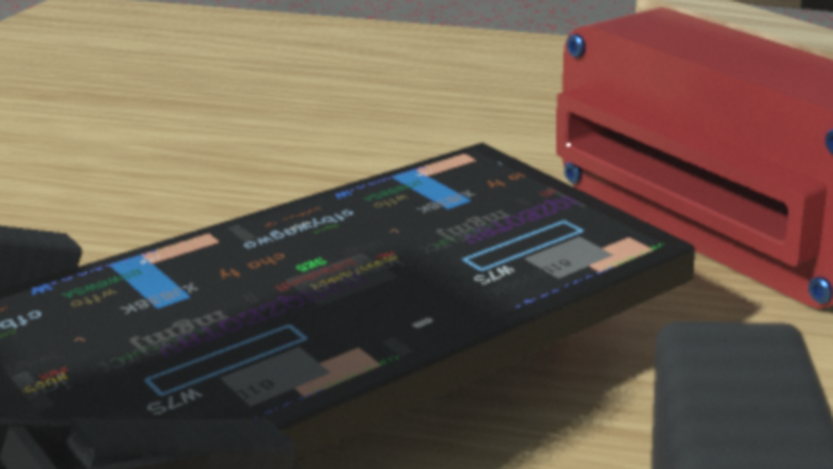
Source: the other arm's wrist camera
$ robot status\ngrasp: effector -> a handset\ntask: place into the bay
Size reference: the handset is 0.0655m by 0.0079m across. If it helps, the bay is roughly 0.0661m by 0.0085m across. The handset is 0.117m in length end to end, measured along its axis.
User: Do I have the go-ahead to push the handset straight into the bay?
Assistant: Yes. It's lined up and straight, so guide it straight in.
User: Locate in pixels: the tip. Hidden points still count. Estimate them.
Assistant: (580, 204)
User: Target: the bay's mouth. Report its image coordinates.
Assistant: (666, 172)
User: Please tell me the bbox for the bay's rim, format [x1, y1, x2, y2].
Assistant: [566, 111, 787, 243]
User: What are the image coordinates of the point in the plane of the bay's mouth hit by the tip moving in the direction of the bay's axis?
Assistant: (666, 172)
